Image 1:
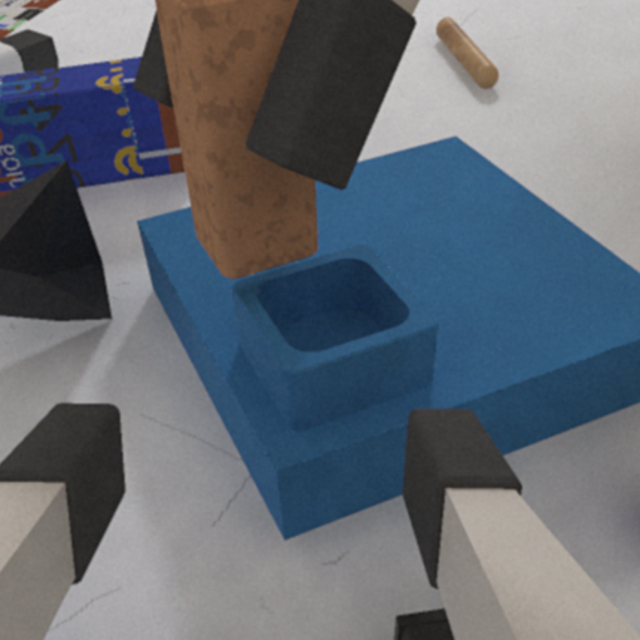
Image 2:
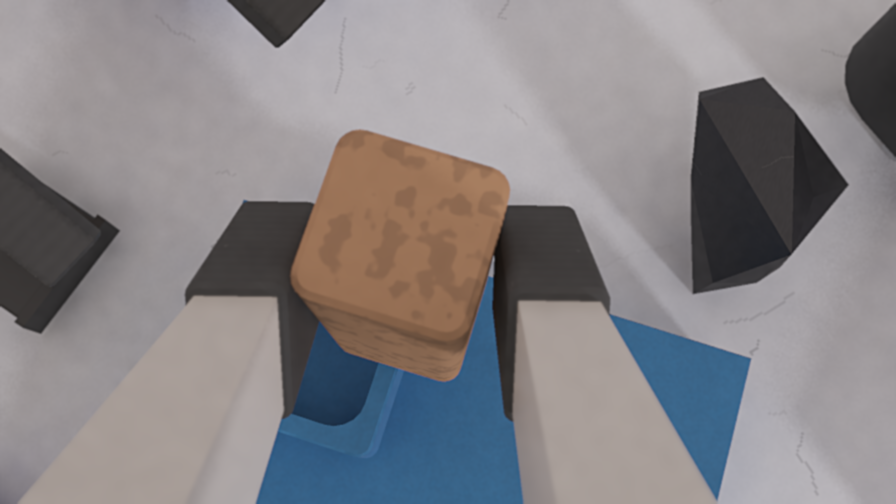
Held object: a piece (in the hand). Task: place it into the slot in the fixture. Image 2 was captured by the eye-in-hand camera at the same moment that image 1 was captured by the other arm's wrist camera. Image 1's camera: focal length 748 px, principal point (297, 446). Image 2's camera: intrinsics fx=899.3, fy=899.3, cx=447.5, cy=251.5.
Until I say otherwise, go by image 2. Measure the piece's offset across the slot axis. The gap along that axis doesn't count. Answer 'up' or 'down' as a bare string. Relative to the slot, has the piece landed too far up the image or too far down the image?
up

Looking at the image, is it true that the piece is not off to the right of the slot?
No

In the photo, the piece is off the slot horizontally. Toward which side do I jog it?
The left side

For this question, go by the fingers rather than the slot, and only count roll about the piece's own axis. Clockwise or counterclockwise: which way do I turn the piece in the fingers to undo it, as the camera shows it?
counterclockwise

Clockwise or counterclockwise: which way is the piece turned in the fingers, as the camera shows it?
clockwise

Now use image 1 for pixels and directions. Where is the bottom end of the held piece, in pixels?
(256, 244)

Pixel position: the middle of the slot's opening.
(331, 302)

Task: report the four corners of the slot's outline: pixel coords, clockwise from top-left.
(248, 286), (359, 253), (419, 319), (297, 359)

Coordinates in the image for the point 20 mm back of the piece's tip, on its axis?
(244, 138)

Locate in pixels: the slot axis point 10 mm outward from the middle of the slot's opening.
(329, 254)

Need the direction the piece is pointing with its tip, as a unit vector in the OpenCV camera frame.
[0.05, 0.67, 0.74]

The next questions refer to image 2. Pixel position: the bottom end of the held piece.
(413, 307)

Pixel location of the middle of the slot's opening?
(307, 337)

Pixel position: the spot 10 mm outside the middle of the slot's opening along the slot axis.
(297, 327)

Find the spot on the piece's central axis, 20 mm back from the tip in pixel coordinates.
(409, 279)

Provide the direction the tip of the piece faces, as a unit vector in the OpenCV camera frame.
[-0.01, 0.23, 0.97]

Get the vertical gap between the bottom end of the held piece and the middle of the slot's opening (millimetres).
6

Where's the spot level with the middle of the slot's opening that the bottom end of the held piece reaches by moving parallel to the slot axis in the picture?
(414, 314)

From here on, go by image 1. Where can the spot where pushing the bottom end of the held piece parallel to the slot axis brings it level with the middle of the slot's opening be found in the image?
(259, 273)
